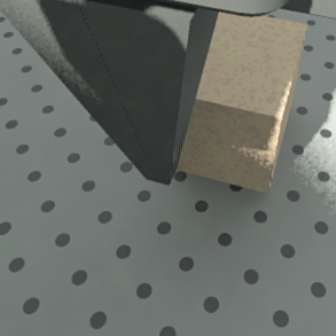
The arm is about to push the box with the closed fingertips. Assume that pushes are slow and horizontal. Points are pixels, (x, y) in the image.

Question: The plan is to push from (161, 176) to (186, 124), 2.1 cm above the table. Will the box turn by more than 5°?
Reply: Yes
